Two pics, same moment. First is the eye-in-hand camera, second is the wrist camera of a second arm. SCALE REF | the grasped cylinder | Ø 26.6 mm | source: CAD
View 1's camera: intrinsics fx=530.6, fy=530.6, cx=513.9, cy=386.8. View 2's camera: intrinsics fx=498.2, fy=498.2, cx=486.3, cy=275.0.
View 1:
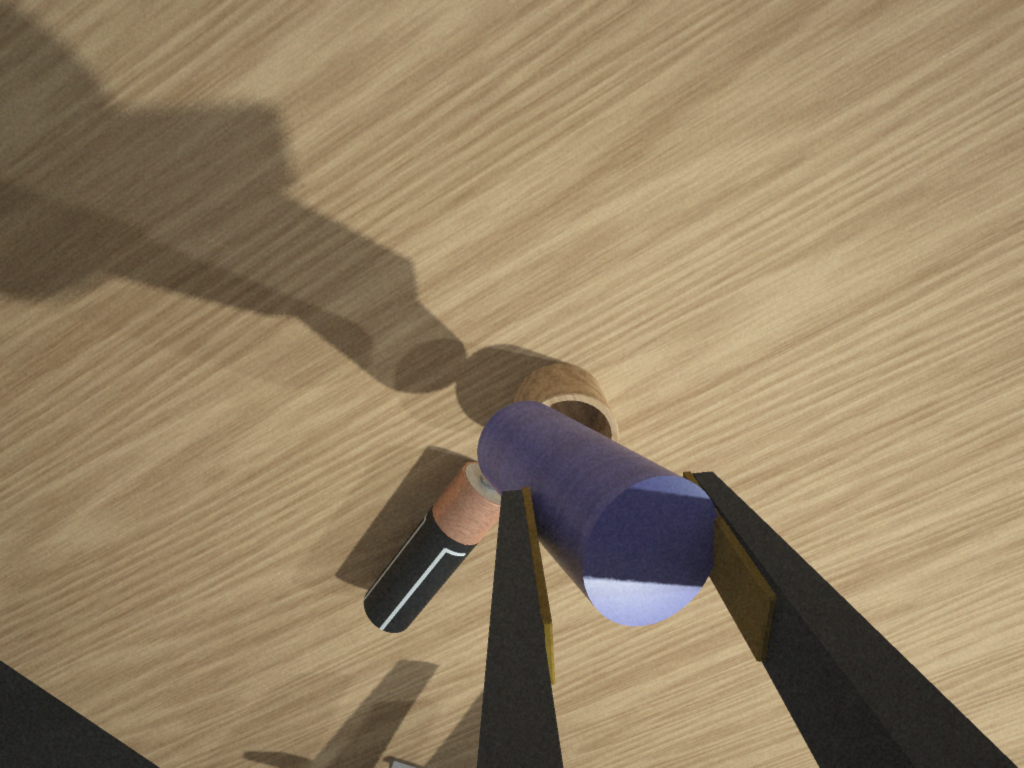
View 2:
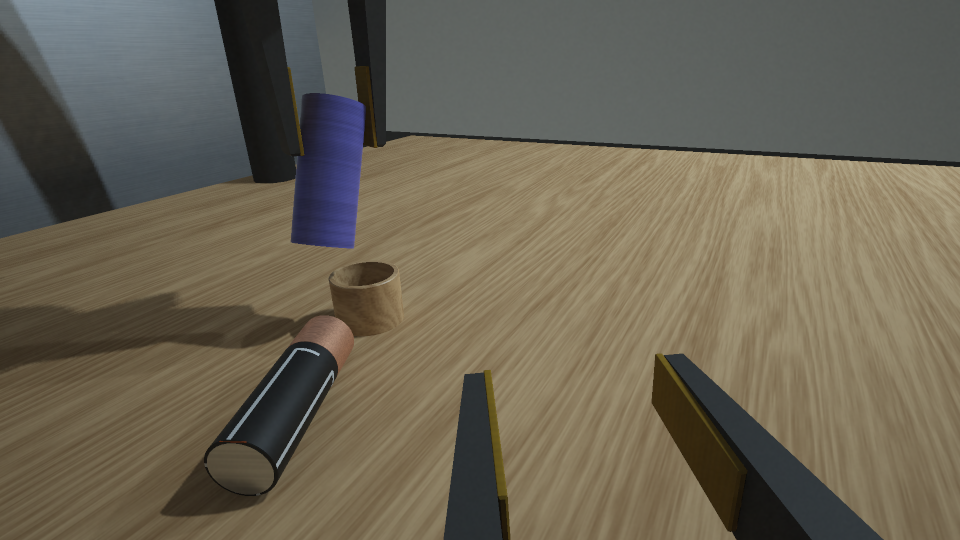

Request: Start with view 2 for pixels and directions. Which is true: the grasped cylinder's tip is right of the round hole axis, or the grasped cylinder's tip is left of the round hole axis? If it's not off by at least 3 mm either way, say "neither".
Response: left

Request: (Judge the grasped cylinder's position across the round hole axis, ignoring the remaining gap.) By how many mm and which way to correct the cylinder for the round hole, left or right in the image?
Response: 16 mm right

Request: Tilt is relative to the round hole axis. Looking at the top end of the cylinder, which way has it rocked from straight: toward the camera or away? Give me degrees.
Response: Away from the camera, 17°

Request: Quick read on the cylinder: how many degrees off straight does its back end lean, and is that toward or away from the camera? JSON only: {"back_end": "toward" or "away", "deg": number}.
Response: {"back_end": "away", "deg": 17}

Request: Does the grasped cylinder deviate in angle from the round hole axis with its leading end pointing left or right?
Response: left

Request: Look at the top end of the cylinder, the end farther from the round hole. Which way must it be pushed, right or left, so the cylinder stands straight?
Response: Left
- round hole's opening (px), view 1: (568, 440)
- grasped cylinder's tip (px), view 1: (523, 448)
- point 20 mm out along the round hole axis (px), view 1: (578, 477)
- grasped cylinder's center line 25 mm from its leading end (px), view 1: (562, 478)
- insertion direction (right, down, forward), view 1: [-0.05, -0.42, 0.91]
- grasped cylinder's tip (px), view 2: (322, 245)
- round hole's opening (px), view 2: (364, 273)
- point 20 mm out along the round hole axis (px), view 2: (358, 231)
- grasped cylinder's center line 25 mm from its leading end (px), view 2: (327, 188)
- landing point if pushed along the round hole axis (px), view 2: (328, 276)
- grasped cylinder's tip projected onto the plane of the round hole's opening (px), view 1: (520, 422)

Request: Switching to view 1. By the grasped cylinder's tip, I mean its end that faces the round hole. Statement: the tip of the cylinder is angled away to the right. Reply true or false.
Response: false

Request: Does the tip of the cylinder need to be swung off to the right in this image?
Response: Yes.
